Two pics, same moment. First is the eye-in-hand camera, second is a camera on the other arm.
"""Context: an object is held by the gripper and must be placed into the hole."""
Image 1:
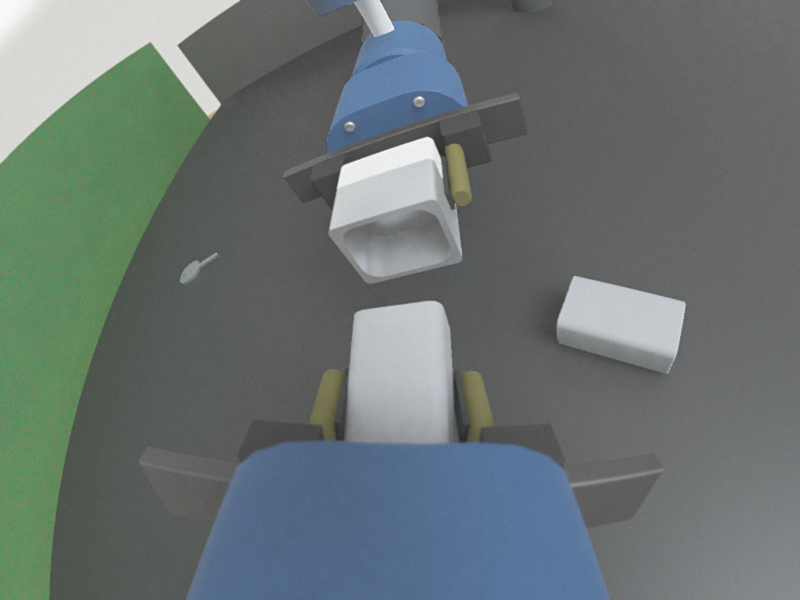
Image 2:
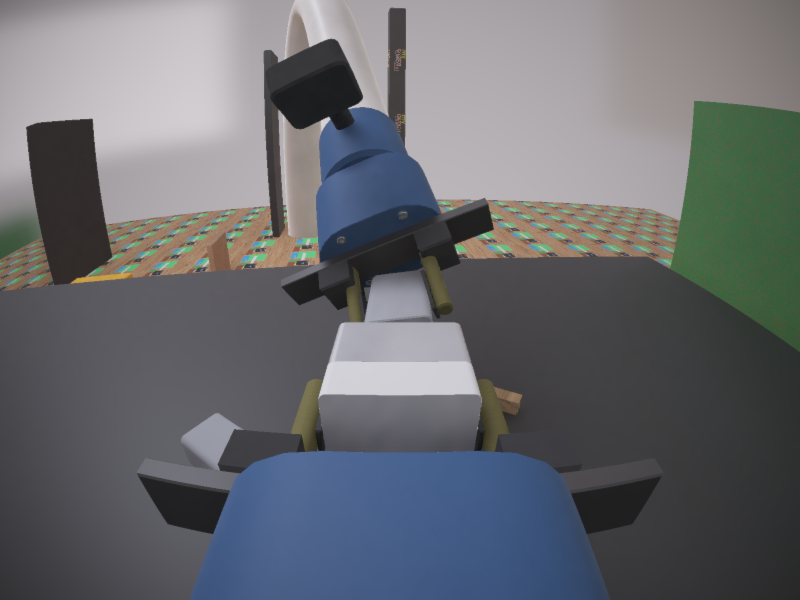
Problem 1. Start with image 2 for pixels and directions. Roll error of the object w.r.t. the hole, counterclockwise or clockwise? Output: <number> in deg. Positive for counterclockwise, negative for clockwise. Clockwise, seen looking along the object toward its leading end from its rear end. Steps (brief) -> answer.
Across its leading end, its midline runs from (367, 345) to (433, 338)
Matched to the hole, that would run from (367, 341) to (433, 341)
So it's rolled about 7° clockwise
Answer: -7
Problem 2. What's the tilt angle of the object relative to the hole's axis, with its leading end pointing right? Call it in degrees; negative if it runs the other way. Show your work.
Leading end at (400, 341)
50 mm back along its center line: (400, 294)
If it were straight, that would be at (400, 294)
The difference has a component of 0.0 px left
At about 1.89 px/mm, that's 0.0 / 1.89 = 0.0 mm
Its rear end leans asin(0.0 / 50) = 0° that way
Answer: 0
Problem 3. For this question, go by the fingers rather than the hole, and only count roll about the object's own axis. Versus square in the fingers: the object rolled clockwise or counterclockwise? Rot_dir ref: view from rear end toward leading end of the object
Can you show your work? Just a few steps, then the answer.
Across its leading end, its midline runs from (367, 345) to (433, 338)
Square in the fingers, that would run from (369, 352) to (431, 330)
So it's rolled about 15° counterclockwise
Answer: Counterclockwise
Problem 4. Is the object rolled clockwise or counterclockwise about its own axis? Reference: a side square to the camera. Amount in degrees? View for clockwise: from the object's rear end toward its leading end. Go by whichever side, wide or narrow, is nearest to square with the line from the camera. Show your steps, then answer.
Across its leading end, its midline runs from (367, 345) to (433, 338)
Square to the camera, that would run from (367, 341) to (433, 341)
So it's rolled about 7° clockwise
Answer: Clockwise, 7 degrees
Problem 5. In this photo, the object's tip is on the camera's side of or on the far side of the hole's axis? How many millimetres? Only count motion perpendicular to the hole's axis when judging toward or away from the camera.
Far side, 6.7 mm
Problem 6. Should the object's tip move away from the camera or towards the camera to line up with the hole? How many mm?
Towards, 6.7 mm
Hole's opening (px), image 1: (397, 246)
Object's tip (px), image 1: (403, 322)
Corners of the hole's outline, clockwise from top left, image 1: (334, 233), (431, 205), (456, 259), (370, 280)
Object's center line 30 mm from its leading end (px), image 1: (402, 410)
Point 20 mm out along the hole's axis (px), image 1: (396, 291)
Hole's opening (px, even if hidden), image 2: (399, 365)
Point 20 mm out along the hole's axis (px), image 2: (399, 337)
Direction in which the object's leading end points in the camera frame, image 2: [0.00, 0.40, -0.92]
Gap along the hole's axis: 28.0 mm
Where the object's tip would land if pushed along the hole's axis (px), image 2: (400, 381)
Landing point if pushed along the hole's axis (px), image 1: (404, 257)
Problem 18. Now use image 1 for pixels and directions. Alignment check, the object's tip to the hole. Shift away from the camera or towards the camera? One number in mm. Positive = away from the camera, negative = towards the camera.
-6.2
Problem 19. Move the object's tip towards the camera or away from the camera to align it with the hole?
Towards
